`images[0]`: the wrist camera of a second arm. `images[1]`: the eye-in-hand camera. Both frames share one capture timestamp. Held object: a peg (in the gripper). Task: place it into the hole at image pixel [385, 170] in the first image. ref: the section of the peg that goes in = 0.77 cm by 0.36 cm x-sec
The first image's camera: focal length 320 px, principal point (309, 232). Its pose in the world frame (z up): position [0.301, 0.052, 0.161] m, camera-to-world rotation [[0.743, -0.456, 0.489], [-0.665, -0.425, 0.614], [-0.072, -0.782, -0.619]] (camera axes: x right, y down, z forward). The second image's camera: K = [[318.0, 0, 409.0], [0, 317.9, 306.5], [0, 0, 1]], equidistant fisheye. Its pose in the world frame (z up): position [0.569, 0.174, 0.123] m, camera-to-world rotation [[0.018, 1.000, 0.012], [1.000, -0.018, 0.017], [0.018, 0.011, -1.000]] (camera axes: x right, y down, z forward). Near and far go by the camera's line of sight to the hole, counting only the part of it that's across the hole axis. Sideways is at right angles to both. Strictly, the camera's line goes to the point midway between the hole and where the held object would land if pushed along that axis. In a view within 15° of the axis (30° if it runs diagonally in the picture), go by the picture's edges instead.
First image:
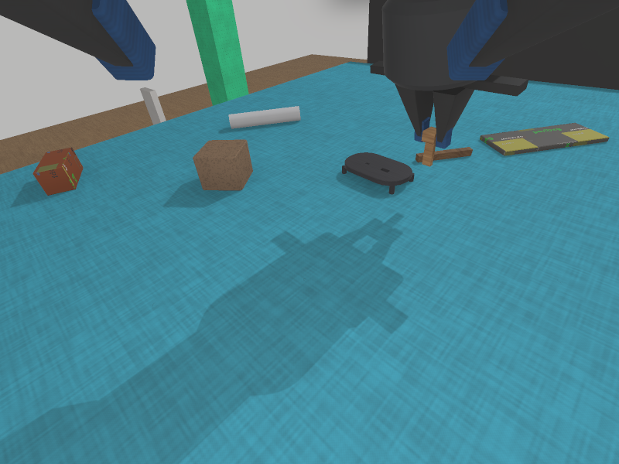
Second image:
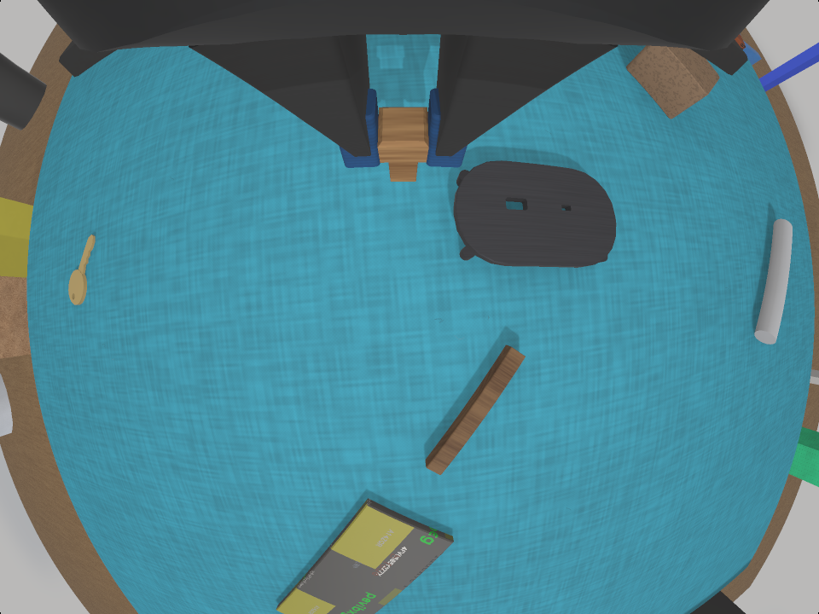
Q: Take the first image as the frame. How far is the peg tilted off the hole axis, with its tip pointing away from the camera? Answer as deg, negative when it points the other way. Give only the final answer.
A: 0
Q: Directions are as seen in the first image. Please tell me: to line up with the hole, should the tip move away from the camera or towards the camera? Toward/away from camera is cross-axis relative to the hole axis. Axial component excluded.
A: away
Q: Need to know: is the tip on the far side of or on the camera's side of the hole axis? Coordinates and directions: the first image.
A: camera's side
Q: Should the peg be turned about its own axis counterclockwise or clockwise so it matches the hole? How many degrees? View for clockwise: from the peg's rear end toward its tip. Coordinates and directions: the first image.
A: 1° counterclockwise
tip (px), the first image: (427, 164)
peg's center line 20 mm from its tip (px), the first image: (430, 142)
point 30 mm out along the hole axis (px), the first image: (387, 140)
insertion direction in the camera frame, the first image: [0.07, 0.78, 0.62]
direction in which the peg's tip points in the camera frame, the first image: [0.07, 0.78, 0.62]
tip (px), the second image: (403, 176)
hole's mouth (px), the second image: (516, 203)
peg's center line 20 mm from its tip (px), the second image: (403, 145)
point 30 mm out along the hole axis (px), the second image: (550, 174)
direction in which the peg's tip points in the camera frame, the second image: [-0.02, -0.01, 1.00]
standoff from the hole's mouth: 20.0 mm
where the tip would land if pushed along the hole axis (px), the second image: (403, 197)
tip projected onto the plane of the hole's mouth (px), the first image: (423, 185)
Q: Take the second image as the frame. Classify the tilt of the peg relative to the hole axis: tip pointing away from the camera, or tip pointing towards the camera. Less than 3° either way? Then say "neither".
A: neither
